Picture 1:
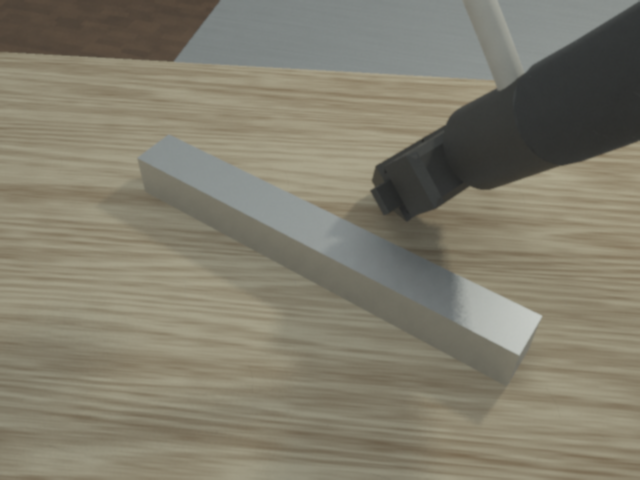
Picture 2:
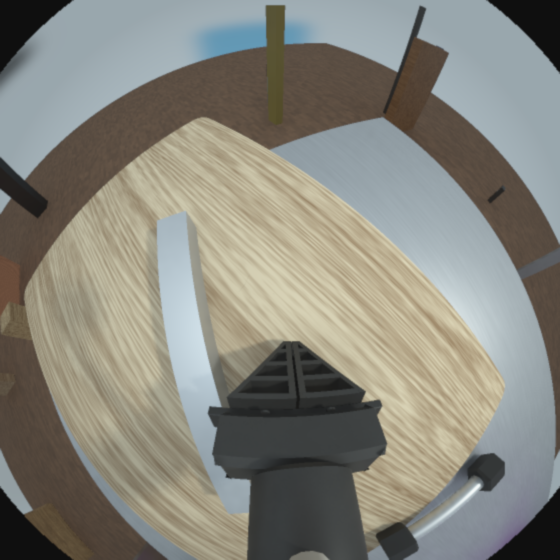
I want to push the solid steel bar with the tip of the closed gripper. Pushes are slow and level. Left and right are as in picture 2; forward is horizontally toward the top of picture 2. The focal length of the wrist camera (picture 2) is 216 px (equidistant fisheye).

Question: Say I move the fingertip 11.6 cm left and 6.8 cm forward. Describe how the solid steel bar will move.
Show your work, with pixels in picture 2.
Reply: The push goes from [291, 349] to [162, 266].
In picture 2, it goes mostly left.
The center of mass is at [198, 368].
The push's line passes above the center of mass.
Pushing left, above the center of mass, turns it counterclockwise.
Answer: It slides, and turns counterclockwise by about 20° (seen from above).
